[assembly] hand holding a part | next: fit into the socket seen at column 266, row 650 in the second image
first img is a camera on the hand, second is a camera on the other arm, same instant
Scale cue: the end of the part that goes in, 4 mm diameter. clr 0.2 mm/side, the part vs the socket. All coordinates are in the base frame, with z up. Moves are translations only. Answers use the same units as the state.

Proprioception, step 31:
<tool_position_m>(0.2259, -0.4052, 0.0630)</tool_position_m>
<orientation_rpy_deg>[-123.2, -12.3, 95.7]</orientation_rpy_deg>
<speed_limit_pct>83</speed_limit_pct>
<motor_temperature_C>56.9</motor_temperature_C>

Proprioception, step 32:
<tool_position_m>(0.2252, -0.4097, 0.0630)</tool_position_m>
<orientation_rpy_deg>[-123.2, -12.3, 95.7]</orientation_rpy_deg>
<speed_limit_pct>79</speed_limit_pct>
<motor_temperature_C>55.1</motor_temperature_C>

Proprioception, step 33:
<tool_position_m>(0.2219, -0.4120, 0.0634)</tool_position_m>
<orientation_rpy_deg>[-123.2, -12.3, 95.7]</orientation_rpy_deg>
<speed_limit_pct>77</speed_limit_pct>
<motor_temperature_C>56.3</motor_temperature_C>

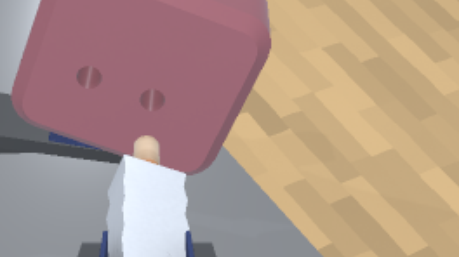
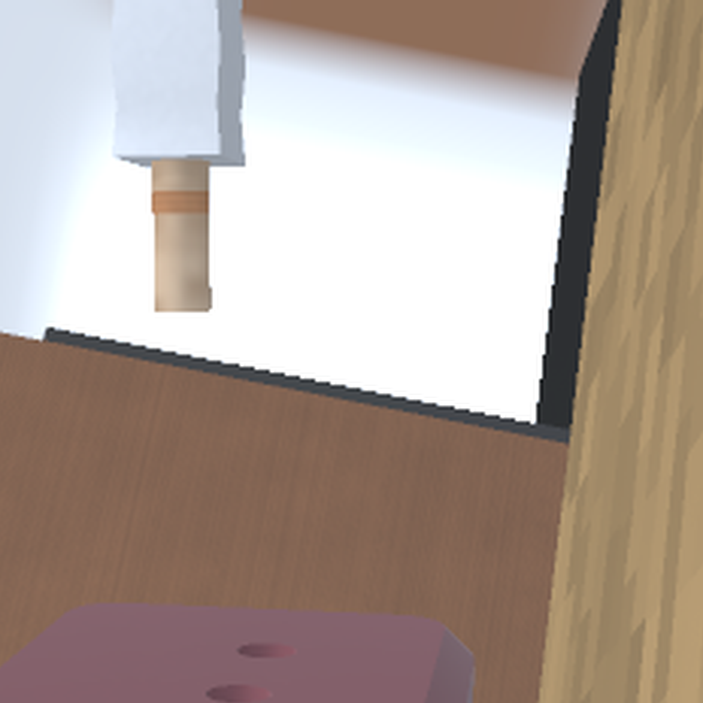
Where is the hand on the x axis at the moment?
0.2219 m
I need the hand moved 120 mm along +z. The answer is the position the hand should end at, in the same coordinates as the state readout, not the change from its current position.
(0.2219, -0.4120, 0.1834)
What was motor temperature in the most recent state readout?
56.3 C
